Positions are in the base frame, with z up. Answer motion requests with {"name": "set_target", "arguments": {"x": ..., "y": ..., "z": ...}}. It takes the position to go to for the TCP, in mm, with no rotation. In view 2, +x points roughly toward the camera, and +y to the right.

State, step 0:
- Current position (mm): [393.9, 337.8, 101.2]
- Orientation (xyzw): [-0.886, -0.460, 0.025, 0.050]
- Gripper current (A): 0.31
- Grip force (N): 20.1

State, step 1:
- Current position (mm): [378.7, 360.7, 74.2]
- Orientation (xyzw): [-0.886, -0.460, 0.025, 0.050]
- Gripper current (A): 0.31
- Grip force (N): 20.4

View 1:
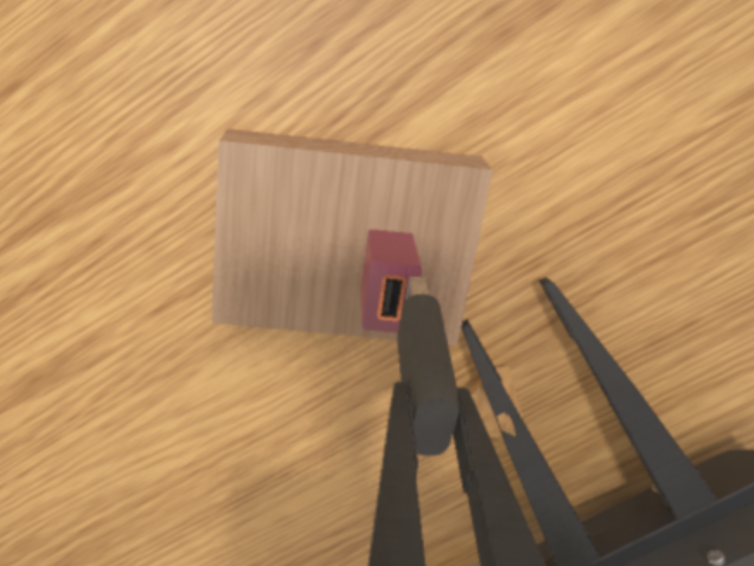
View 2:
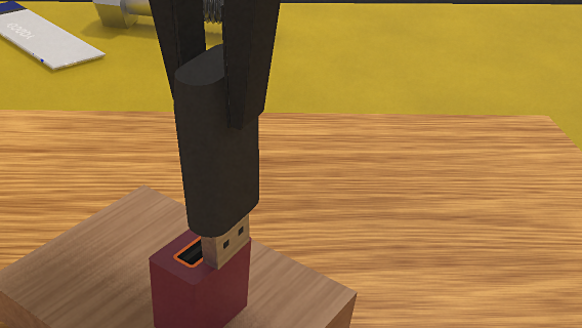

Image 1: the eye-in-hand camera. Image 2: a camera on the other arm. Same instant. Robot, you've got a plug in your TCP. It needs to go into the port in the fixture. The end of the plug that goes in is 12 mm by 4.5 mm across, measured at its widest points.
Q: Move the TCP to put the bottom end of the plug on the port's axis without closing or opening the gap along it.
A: {"name": "set_target", "arguments": {"x": 377.1, "y": 354.7, "z": 74.2}}
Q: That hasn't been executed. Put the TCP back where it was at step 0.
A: {"name": "set_target", "arguments": {"x": 393.9, "y": 337.8, "z": 101.2}}
